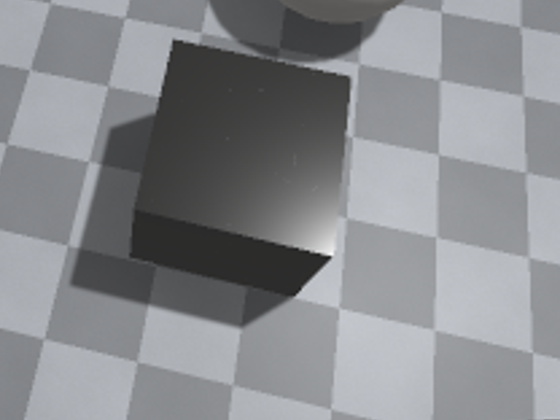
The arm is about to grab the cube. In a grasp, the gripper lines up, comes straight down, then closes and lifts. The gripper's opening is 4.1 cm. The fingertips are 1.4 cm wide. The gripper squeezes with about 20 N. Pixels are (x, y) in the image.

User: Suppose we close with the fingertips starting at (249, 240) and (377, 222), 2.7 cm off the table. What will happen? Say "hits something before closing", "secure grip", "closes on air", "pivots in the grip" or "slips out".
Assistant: hits something before closing
